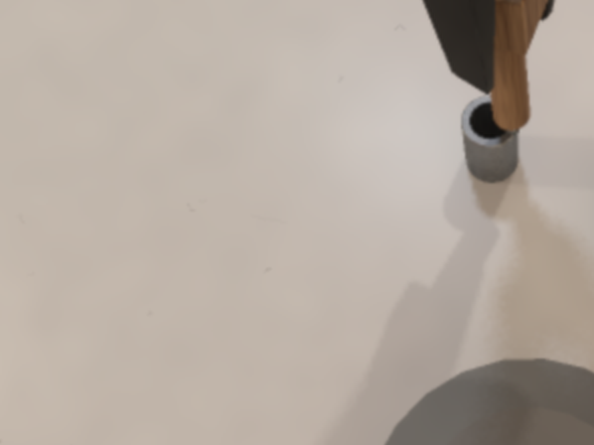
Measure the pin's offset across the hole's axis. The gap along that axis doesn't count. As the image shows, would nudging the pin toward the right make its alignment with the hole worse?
Yes
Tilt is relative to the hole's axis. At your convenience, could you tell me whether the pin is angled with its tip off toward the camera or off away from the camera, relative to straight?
Toward
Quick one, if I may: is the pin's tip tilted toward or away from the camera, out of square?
Toward
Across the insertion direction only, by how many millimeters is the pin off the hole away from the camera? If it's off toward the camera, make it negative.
-2.7 mm
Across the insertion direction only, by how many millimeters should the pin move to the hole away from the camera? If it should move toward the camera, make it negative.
+2.7 mm
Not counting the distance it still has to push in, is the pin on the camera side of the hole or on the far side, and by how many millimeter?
On the camera side, 2.7 mm.
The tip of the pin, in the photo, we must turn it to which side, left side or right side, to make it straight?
left
